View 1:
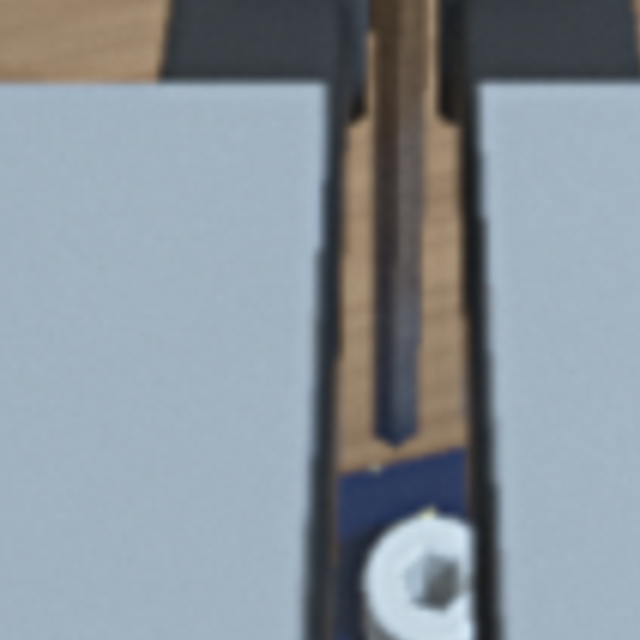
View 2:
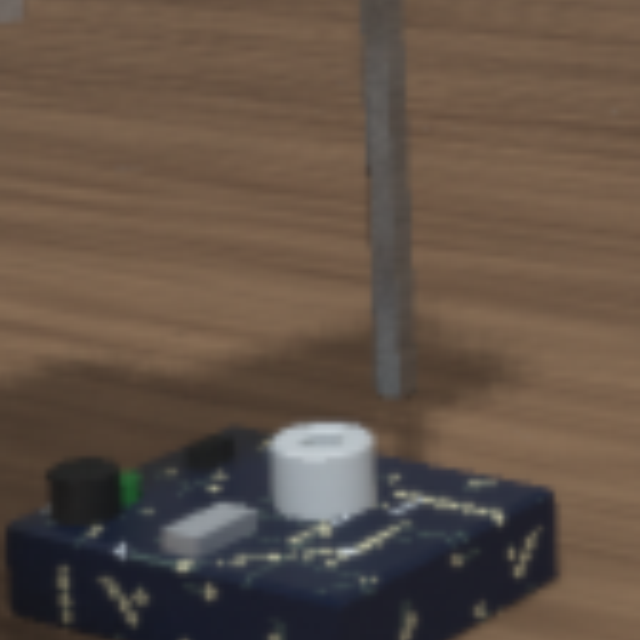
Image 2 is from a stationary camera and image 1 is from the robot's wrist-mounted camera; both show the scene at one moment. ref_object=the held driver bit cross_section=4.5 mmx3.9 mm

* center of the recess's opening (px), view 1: (432, 578)
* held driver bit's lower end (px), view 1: (394, 426)
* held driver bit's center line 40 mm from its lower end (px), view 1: (399, 70)
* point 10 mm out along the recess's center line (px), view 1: (433, 498)
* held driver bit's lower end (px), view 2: (396, 392)
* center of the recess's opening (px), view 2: (321, 438)
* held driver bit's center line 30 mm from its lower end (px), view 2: (385, 101)
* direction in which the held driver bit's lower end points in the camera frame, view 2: [0.04, 0.99, 0.13]
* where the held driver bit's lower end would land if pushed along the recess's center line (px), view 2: (397, 403)
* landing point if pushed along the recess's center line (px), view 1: (394, 434)
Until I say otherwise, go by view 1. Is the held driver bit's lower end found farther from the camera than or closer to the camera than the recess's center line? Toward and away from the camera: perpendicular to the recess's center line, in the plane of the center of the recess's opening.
farther
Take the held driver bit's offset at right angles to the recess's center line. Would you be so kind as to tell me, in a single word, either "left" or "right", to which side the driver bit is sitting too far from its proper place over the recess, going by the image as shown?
left
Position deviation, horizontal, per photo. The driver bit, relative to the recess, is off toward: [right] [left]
Left
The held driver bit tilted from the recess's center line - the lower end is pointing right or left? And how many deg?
left, 1°
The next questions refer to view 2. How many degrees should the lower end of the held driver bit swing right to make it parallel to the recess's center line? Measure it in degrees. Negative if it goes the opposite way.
0
